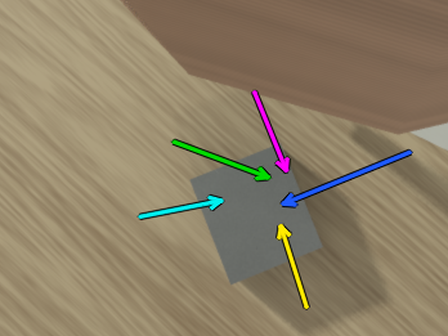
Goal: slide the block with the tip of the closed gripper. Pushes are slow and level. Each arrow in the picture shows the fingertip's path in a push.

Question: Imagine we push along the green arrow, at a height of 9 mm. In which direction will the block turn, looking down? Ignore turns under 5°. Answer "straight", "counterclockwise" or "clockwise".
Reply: clockwise
